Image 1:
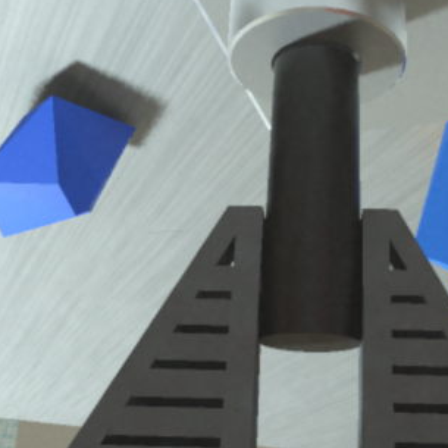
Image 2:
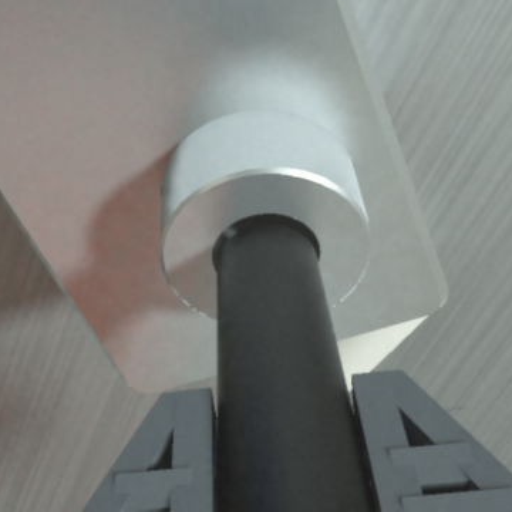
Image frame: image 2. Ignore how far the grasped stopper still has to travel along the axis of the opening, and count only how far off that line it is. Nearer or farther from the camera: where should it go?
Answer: nearer

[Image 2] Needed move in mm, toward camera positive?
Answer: 0.8 mm

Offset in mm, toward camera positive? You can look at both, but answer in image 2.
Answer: -0.8 mm

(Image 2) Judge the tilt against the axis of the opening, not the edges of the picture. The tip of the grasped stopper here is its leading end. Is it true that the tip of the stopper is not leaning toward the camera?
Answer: Yes

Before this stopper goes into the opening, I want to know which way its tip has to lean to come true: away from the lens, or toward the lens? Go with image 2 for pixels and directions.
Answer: Toward the lens

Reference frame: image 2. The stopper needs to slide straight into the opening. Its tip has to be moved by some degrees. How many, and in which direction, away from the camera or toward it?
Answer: 6 degrees, toward the camera.
